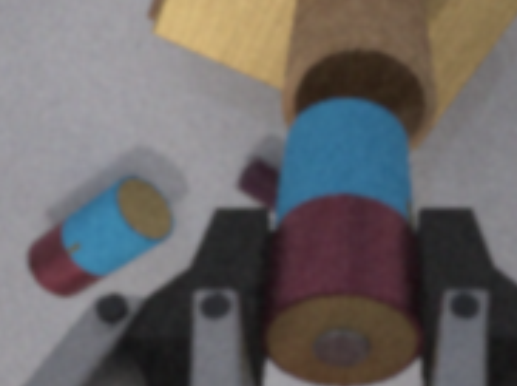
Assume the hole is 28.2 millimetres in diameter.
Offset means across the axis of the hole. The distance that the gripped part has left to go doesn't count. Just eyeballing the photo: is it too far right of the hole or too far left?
It's too far left.
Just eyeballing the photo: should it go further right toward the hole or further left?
It should go further right.
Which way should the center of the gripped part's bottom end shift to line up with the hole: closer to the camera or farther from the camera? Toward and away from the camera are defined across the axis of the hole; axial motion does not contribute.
Closer
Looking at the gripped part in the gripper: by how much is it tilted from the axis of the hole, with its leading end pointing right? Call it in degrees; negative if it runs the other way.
0
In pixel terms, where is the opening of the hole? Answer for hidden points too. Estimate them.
x=359, y=108
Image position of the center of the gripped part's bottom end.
x=346, y=150
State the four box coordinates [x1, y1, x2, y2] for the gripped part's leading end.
[285, 97, 408, 195]
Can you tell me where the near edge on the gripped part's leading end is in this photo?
x=347, y=97
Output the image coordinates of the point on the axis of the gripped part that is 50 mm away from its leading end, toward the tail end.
x=342, y=344
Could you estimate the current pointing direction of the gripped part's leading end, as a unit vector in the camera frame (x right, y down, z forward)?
[0.00, -0.70, 0.72]
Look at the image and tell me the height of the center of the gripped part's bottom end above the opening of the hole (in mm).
8 mm
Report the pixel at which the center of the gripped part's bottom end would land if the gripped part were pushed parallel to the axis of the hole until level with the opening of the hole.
x=347, y=128
